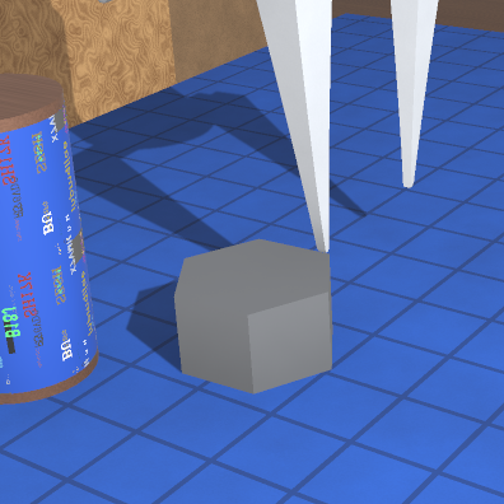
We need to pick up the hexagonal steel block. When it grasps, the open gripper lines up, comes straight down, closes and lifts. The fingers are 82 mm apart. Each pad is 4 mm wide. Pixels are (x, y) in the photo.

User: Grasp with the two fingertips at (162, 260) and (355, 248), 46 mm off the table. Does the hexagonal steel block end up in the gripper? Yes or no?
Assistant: No
